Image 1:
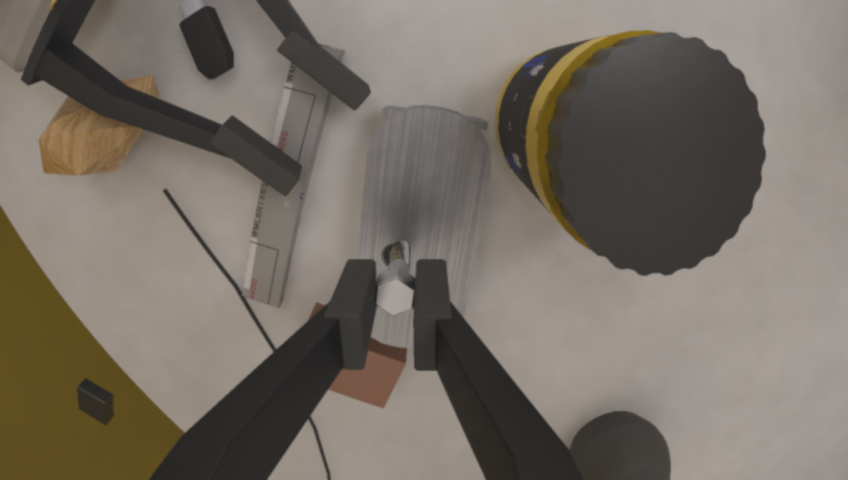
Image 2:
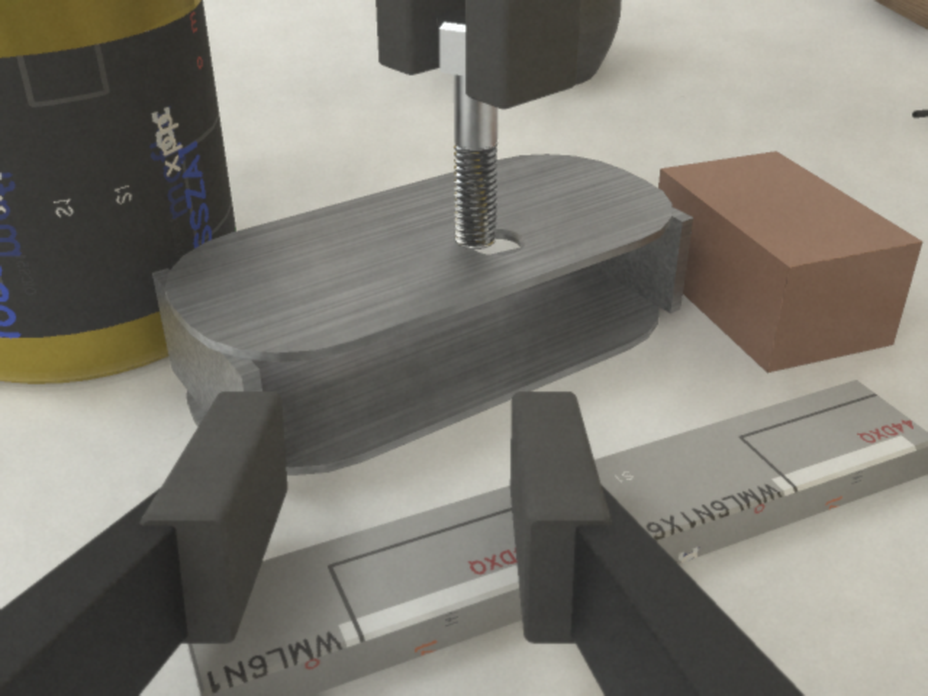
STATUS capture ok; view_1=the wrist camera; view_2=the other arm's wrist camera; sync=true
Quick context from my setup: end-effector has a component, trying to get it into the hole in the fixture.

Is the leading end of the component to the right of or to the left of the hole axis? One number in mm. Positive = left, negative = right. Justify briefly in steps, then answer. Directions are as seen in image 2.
Tip at (475, 240), hole at (497, 241)
Gap along the axis ≈ 0.1 mm
Pushed straight in, it lands at (475, 241)
Its miss has a component of 21.7 px left
Scale that way ≈ 5.33 px/mm
Offset = 21.7 / 5.33 = 4.1 mm
Answer: 4.1
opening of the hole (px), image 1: (394, 256)
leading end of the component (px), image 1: (401, 249)
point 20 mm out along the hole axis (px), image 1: (390, 277)
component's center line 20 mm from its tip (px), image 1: (398, 270)
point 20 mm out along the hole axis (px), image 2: (498, 140)
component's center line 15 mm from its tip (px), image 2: (475, 165)
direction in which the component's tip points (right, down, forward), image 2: [0.00, 0.84, 0.55]
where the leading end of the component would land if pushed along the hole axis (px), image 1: (401, 249)
